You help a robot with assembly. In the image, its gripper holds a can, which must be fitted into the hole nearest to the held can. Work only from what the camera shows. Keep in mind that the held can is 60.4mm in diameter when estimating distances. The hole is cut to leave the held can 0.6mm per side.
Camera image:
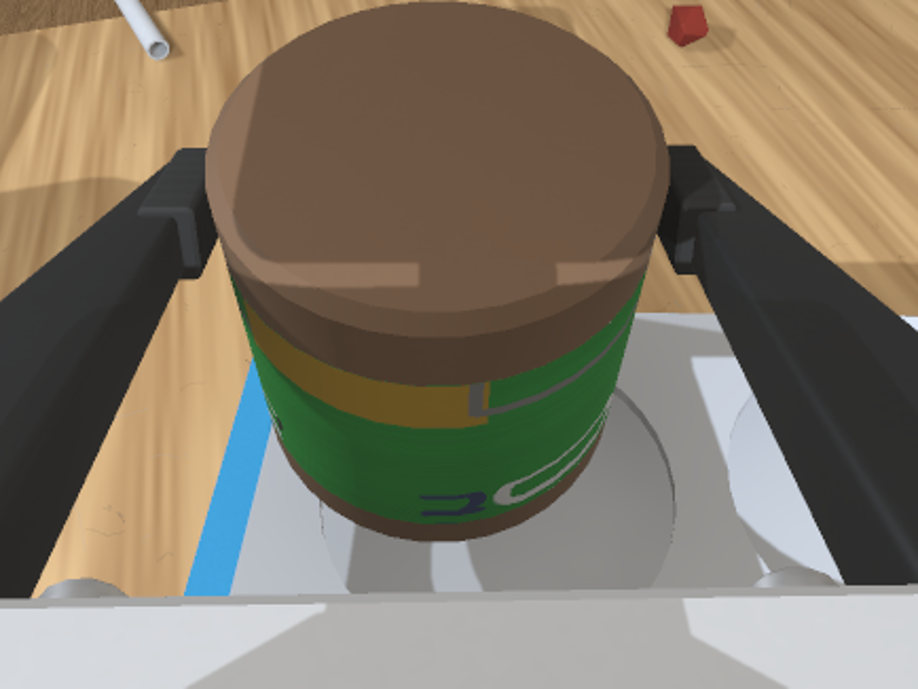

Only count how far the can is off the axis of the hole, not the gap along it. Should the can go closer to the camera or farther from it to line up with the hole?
Closer

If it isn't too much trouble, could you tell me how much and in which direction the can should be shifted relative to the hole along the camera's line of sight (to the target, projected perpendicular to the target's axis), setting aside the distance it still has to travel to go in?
15 mm toward the camera

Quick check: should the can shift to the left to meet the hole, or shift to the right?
It should shift to the right.

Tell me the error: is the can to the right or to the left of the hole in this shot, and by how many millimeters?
To the left, 9 millimeters

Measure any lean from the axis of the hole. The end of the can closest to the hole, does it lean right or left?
It leans left.

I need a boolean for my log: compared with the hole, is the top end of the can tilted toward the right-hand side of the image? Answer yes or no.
yes

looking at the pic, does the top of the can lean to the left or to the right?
right

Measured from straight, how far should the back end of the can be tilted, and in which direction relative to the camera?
8°, away from the camera

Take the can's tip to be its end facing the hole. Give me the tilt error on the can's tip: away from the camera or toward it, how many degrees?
Away from the camera, 8°

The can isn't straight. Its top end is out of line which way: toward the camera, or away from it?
toward
